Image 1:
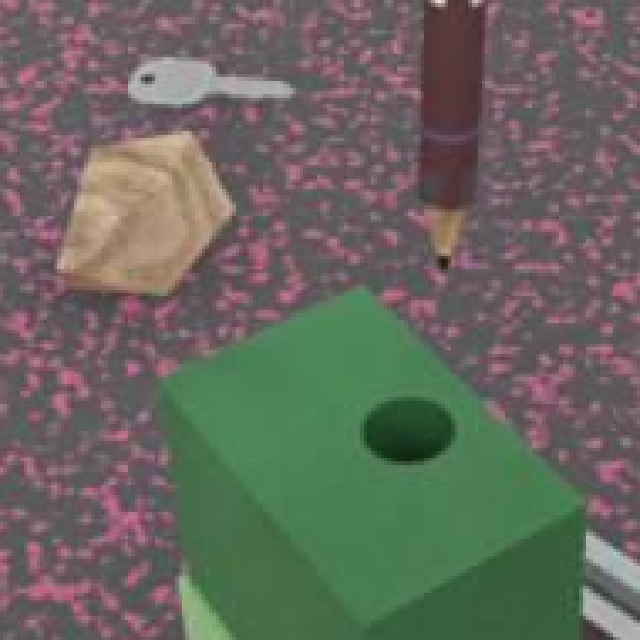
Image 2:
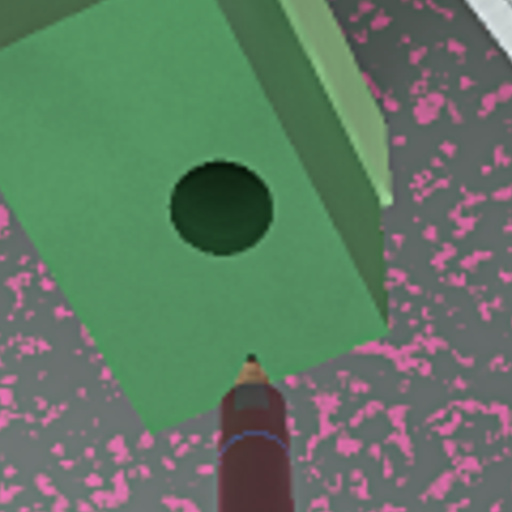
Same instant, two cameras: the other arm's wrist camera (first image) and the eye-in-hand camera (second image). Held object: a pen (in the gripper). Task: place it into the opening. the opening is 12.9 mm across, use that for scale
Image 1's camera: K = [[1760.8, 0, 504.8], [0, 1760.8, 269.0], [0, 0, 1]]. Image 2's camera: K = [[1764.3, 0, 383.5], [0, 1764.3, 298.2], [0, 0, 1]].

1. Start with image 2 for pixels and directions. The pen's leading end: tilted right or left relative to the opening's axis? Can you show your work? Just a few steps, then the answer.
Leading end at (251, 357)
20 mm back along its center line: (254, 452)
If it were straight, that would be at (244, 453)
The difference has a component of 9.7 px right
At about 10.12 px/mm, that's 9.7 / 10.12 = 1.0 mm
Its back end leans asin(1.0 / 20) = 3° that way, so its leading end points left
Answer: Left

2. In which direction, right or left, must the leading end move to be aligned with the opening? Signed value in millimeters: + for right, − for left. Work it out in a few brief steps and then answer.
Leading end at (251, 357), opening at (221, 208)
Gap along the axis ≈ 31.1 mm
Pushed straight in, it lands at (260, 237)
Its miss has a component of 41.7 px right
Scale that way ≈ 8.07 px/mm
Offset = 41.7 / 8.07 = 5.2 mm
Answer: -5.2

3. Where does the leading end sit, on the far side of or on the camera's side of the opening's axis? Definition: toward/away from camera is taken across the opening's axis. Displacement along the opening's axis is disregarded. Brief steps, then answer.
Image 2: leading end at (251, 357), opening at (221, 208)
Image 1: leading end at (443, 269), opening at (408, 430)
Let g be the gap along the axis, d the offset away from image 2's camera, and s the offset to the right in image 2
s ≈ 5.2 mm
In image 2 it looks 15.6 mm out along the axis: 0.41 g + 0.91 d - 0.03 s = 15.6
In image 1 it looks 19.6 mm out along the axis: 0.71 g - 0.71 d = 19.6
Solving: g = 31.0 mm, d = 3.4 mm
Answer: Far side

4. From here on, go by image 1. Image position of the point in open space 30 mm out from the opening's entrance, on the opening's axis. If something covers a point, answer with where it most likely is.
(401, 261)

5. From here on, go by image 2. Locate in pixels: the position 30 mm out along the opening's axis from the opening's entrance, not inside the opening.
(207, 320)

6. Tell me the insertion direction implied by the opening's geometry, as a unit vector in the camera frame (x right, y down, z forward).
[-0.03, -0.45, 0.89]

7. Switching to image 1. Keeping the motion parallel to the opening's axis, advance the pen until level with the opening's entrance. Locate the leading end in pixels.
(447, 445)
